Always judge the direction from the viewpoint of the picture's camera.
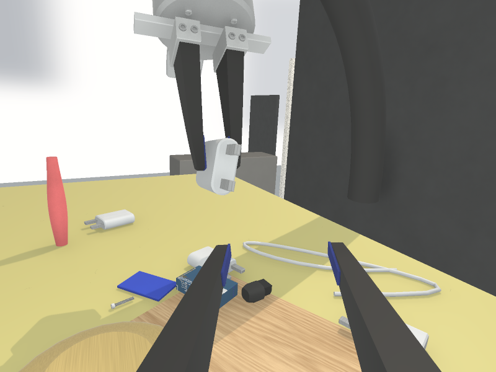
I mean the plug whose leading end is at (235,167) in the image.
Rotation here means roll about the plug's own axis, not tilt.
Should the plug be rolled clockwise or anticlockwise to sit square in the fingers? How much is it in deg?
10° anticlockwise
